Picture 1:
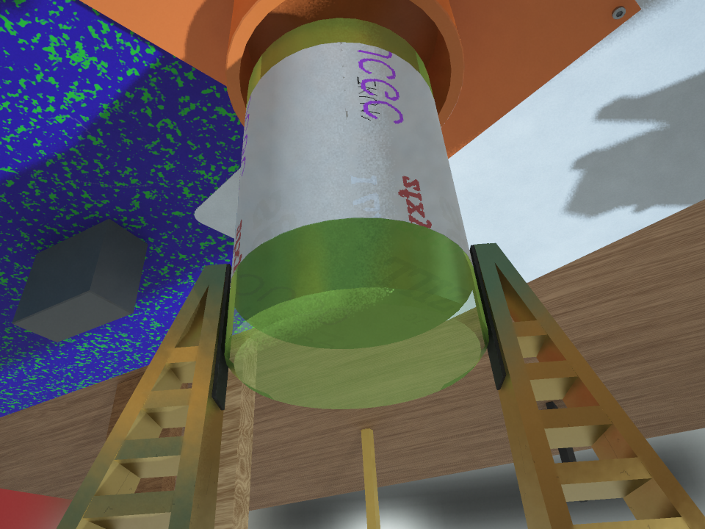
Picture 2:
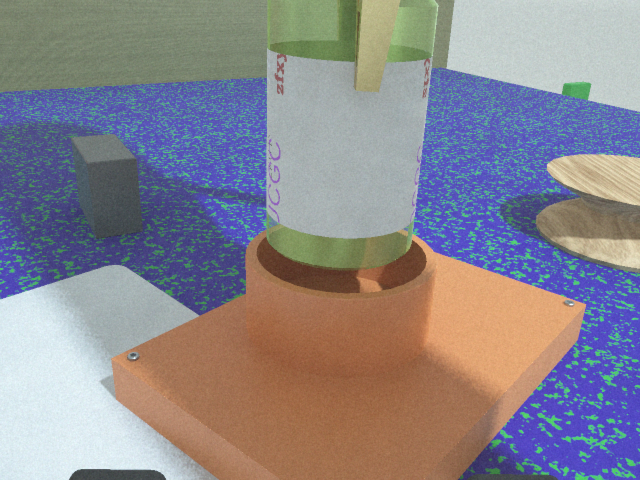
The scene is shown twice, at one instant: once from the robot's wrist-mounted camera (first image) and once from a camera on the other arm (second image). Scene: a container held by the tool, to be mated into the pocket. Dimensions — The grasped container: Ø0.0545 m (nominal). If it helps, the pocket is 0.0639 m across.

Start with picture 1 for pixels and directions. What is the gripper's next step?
It's lined up and straight, so slide it straight in.
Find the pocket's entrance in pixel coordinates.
[346, 88]
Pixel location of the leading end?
[339, 100]
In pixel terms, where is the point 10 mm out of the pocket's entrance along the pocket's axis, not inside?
[347, 110]
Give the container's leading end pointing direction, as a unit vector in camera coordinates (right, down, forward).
[-0.06, -0.82, 0.57]
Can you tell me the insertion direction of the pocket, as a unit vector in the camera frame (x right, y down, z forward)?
[-0.05, -0.82, 0.57]
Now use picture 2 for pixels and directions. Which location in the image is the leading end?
[338, 239]
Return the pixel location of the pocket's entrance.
[341, 252]
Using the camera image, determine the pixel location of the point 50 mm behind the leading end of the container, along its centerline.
[346, 107]
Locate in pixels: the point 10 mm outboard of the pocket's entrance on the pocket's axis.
[342, 227]
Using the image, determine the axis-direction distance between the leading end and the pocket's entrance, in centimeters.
0.40 cm
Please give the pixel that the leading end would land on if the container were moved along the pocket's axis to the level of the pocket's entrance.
[338, 249]
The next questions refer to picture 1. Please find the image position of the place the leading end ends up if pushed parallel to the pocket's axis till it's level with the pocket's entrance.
[339, 92]
